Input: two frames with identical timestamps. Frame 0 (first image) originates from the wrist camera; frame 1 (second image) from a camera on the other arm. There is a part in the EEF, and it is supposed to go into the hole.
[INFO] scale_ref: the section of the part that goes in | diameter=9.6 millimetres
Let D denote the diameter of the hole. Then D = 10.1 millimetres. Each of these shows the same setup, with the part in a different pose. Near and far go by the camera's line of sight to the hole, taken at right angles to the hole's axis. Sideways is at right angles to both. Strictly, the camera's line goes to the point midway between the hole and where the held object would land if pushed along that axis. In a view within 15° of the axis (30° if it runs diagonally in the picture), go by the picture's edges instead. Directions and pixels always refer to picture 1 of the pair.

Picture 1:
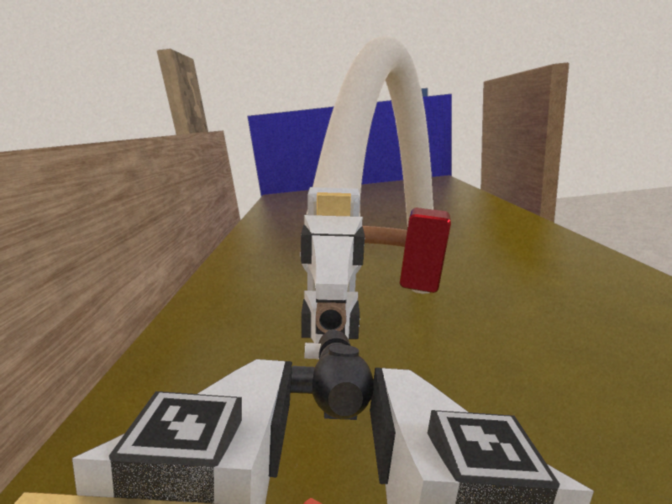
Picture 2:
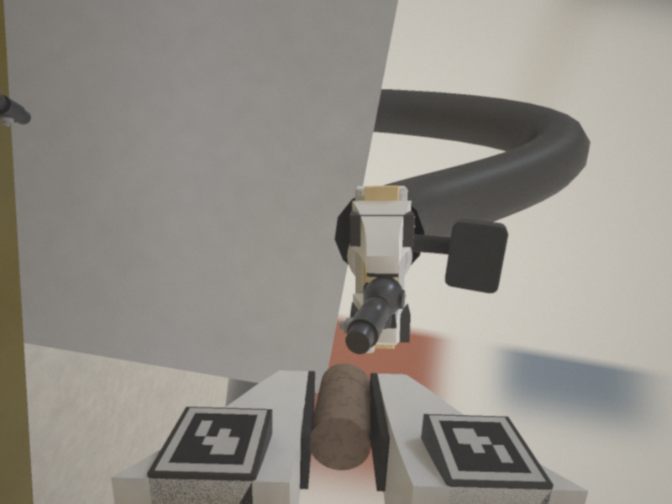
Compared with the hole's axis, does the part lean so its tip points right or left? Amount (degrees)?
3° left
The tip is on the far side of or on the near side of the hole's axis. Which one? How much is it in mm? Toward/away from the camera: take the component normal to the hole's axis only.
3 mm to the near side
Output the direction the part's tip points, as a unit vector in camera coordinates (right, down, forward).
[-0.07, -0.04, 1.00]

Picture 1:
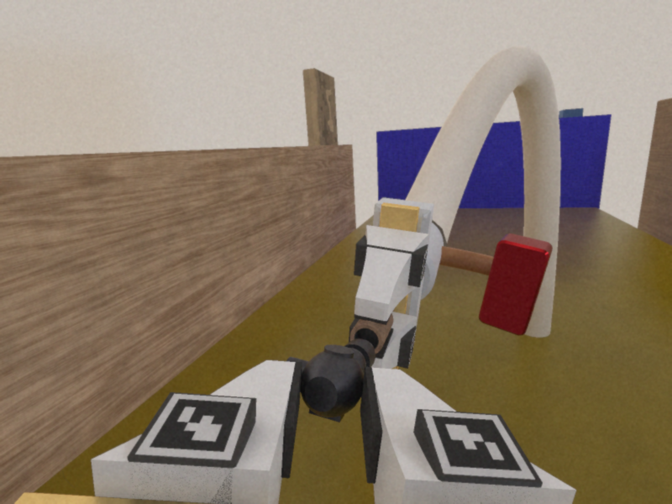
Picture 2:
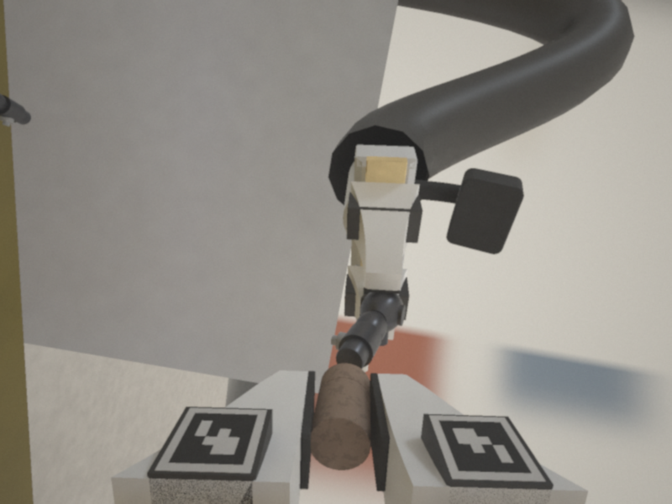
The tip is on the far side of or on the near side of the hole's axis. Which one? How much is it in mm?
1 mm to the near side
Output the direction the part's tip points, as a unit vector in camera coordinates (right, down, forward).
[0.27, 0.05, 0.96]

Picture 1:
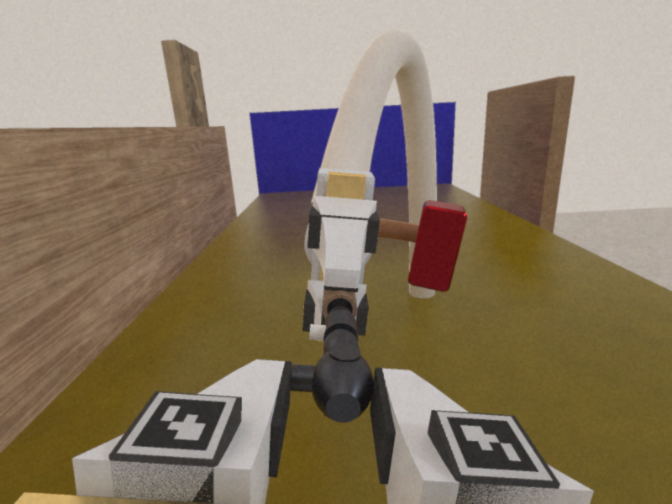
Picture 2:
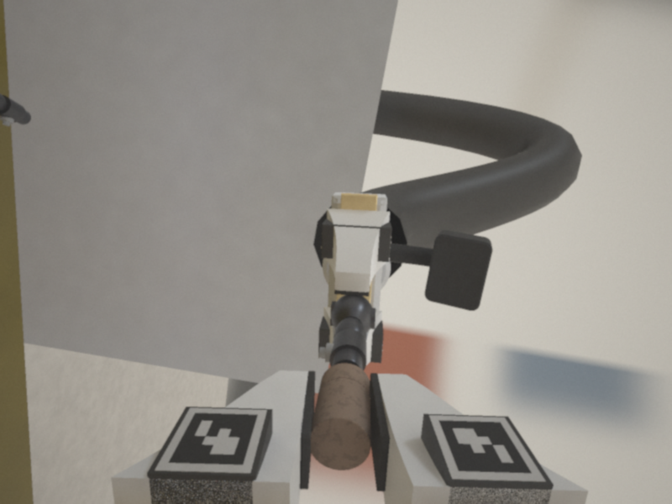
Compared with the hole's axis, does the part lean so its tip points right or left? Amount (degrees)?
0°
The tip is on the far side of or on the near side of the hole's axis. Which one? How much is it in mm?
0 mm
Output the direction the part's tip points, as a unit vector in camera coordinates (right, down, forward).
[0.00, -0.27, 0.96]

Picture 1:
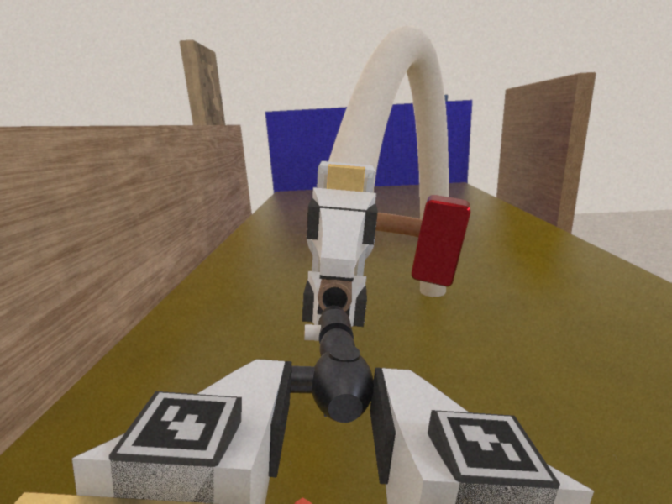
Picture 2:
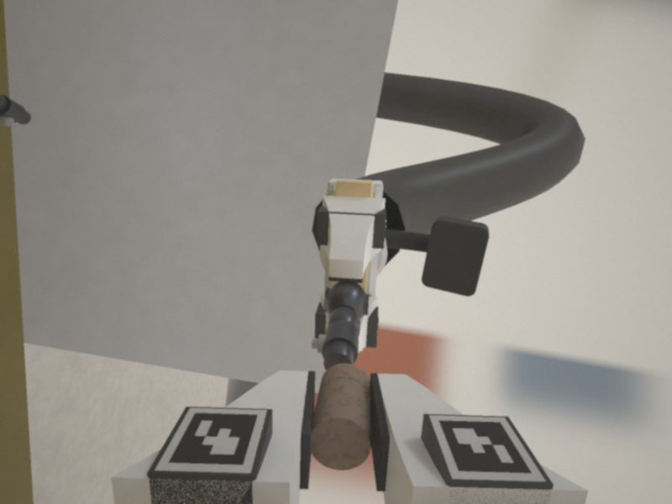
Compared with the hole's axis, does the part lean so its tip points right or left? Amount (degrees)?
6° left
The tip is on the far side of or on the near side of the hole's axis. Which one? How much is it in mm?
3 mm to the far side
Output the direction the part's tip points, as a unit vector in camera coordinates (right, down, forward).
[-0.07, -0.28, 0.96]
